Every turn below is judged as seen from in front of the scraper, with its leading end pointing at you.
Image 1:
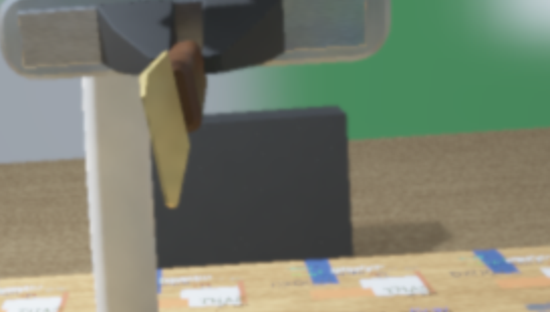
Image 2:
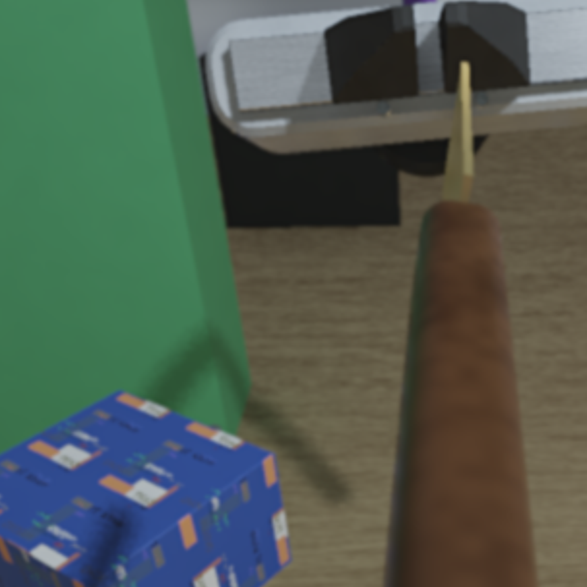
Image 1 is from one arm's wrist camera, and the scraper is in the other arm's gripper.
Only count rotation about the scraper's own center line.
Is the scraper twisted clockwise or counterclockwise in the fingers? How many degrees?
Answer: Counterclockwise, 9°

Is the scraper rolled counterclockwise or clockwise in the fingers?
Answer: Counterclockwise
